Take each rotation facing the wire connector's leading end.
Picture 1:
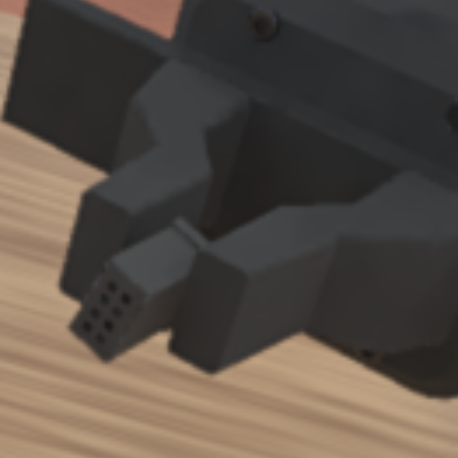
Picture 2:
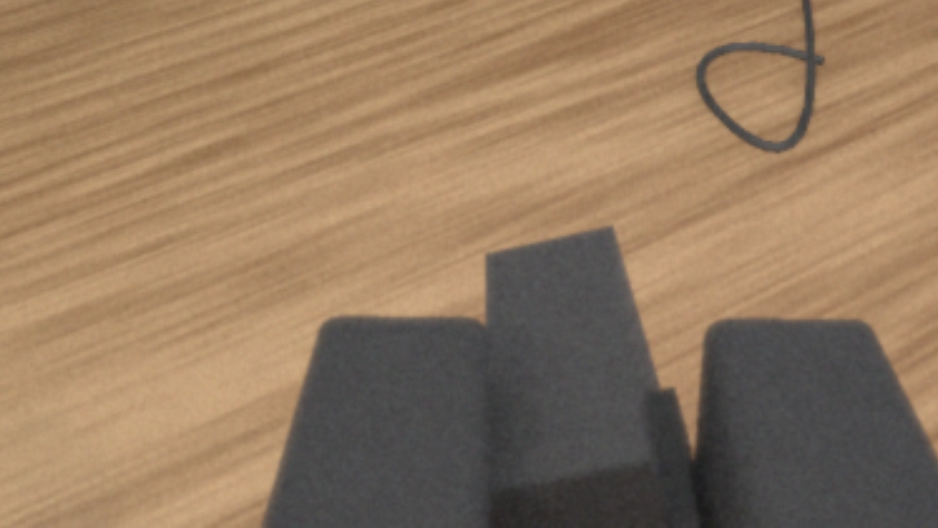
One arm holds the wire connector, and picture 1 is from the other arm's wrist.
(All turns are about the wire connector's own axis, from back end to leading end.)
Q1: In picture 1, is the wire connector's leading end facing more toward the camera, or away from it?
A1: Toward

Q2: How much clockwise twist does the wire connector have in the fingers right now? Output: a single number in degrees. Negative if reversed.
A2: 16

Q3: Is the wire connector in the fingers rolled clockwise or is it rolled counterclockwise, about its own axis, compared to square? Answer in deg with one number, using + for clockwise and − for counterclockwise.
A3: 16

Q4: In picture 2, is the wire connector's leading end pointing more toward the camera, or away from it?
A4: Away
